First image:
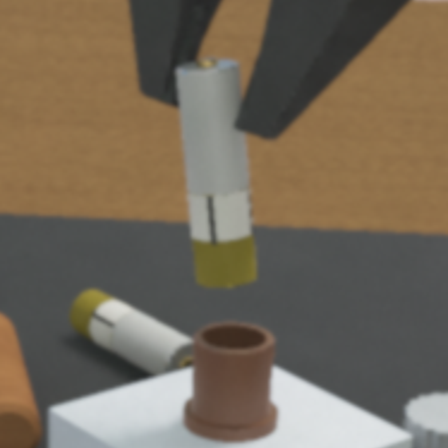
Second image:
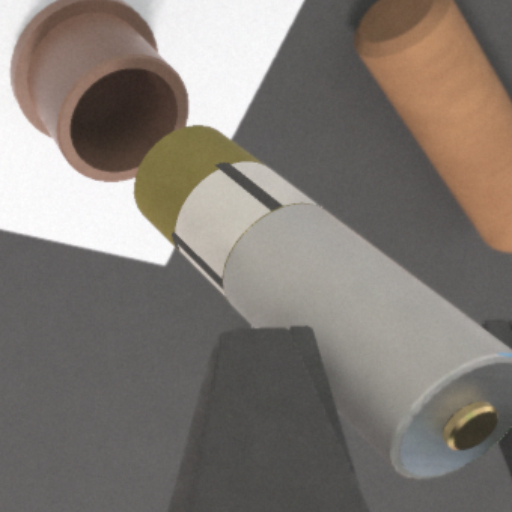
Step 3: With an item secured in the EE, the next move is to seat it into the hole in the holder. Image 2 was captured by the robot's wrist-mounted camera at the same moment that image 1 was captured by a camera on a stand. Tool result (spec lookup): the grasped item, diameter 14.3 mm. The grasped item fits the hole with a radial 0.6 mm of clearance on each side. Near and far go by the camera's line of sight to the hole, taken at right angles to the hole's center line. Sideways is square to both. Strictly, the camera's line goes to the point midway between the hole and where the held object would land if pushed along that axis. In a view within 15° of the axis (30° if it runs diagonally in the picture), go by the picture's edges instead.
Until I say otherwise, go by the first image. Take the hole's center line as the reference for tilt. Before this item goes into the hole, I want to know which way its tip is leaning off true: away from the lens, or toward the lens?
Toward the lens
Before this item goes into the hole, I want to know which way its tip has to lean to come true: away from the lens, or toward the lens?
Away from the lens
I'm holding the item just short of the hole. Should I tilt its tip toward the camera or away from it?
Away from the camera.
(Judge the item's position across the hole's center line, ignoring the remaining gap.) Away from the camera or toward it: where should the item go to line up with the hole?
Toward it
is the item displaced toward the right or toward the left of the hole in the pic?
toward the left
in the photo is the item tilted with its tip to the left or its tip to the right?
right
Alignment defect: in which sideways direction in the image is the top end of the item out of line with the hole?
Left
